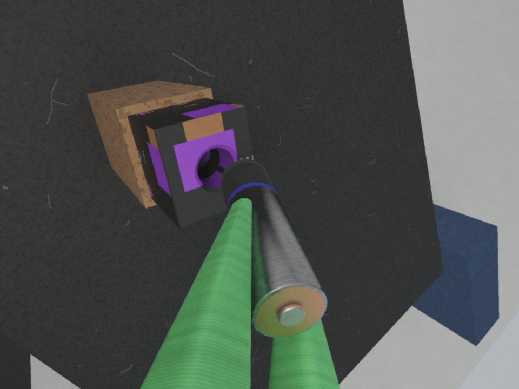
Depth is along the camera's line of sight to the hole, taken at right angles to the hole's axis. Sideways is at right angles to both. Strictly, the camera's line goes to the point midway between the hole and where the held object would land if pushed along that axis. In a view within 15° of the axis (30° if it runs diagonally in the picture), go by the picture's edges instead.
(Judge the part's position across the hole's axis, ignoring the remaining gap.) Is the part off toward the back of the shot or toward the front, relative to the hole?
Toward the front
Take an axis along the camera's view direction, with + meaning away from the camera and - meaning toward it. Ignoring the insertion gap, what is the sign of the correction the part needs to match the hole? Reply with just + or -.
+
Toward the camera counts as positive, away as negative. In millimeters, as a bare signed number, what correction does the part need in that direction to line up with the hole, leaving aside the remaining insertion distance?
-10
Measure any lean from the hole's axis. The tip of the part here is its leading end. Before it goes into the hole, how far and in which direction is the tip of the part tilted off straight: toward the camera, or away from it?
11.0° away from the camera
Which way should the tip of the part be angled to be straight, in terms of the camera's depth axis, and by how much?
Toward the camera, 11.0°
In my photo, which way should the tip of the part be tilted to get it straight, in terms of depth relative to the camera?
Toward the camera
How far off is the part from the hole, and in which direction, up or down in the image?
1 mm up
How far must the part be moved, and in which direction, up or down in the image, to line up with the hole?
1 mm down
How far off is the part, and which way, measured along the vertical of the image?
1 mm toward the top
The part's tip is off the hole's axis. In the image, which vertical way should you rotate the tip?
Down
